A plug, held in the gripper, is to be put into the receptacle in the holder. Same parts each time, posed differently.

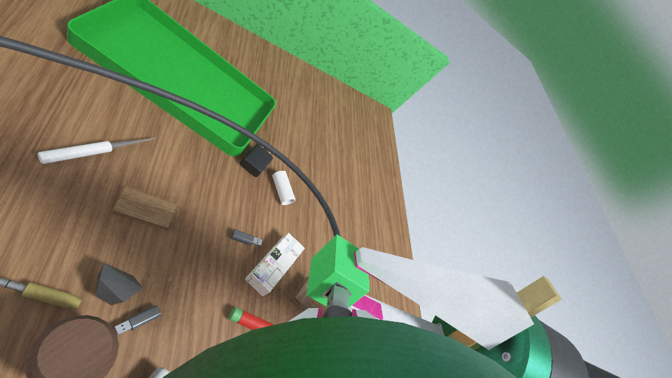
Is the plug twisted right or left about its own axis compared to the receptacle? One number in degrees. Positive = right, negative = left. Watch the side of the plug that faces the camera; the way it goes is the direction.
-17
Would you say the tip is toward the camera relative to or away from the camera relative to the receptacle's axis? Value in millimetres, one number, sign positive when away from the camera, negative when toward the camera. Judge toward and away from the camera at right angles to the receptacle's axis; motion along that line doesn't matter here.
-2
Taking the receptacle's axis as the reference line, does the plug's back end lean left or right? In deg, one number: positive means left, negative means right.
2
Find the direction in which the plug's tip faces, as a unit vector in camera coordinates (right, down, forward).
[0.05, -0.50, 0.86]

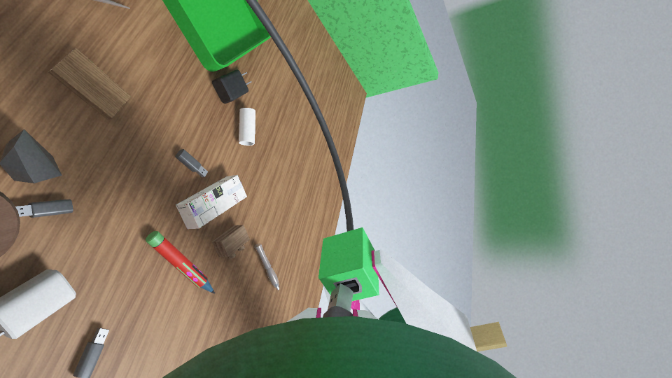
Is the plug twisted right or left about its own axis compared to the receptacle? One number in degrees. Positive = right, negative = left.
-36
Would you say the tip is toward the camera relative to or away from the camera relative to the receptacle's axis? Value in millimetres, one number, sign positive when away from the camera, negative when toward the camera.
2
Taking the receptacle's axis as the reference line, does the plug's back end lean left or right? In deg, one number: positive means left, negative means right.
7
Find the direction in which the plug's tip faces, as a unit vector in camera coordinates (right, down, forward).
[0.16, -0.59, 0.79]

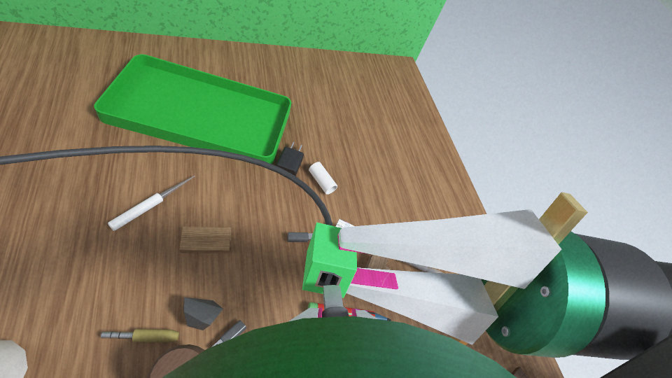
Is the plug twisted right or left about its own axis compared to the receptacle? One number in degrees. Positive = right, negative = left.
-13
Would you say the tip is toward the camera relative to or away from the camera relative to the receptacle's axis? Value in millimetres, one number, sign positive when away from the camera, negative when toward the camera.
1
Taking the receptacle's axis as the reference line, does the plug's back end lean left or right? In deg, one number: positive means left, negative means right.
-8
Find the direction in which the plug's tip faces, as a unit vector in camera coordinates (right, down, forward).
[-0.12, -0.62, 0.78]

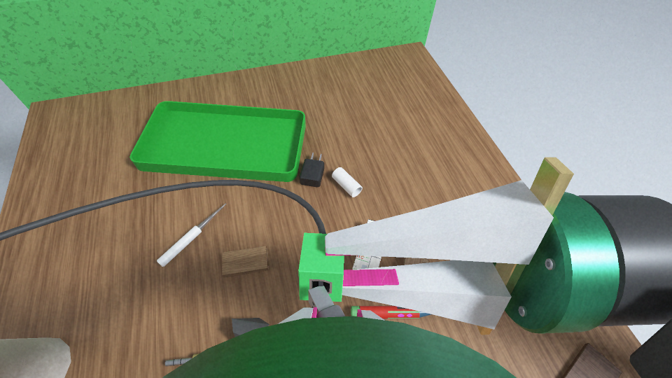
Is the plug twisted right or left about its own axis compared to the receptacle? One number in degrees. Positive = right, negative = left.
0
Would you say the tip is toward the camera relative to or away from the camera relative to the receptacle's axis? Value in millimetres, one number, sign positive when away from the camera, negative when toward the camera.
-4
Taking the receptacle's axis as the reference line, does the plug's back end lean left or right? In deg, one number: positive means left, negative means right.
-27
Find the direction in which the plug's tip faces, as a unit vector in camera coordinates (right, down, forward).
[-0.44, -0.57, 0.70]

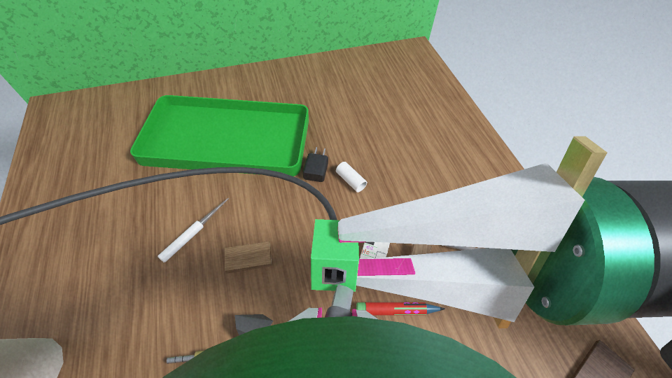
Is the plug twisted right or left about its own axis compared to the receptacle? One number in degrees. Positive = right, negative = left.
11
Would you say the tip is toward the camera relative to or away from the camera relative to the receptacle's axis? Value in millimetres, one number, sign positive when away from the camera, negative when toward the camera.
8
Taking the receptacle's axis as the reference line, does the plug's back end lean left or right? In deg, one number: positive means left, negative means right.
9
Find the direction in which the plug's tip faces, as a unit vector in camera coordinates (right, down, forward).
[0.18, -0.57, 0.80]

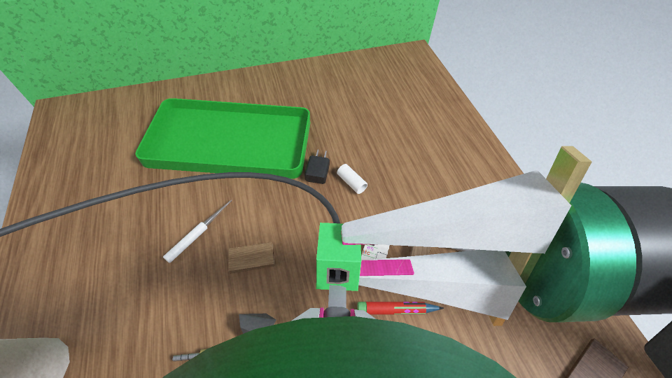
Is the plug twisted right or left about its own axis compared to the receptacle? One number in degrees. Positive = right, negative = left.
0
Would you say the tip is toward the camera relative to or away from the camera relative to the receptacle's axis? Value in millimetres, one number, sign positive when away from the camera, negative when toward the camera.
0
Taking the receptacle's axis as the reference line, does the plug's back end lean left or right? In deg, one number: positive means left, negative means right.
0
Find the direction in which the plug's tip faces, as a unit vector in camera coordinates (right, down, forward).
[0.02, -0.59, 0.81]

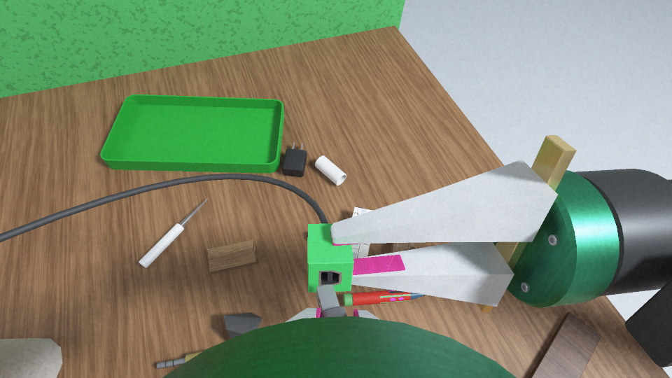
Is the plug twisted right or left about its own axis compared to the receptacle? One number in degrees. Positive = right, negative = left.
0
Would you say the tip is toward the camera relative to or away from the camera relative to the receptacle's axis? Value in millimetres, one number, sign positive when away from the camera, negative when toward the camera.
0
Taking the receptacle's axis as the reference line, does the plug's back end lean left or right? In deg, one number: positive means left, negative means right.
-12
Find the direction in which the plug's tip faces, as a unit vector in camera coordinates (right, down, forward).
[-0.28, -0.65, 0.70]

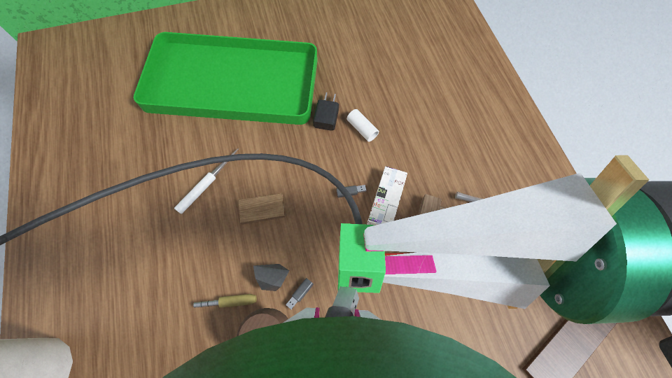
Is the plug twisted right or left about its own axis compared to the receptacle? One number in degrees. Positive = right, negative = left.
-19
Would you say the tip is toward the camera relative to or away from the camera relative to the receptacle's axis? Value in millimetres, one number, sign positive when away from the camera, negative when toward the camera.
-1
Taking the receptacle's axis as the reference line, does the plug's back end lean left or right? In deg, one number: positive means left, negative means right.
15
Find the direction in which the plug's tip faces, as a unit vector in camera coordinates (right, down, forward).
[0.29, -0.54, 0.79]
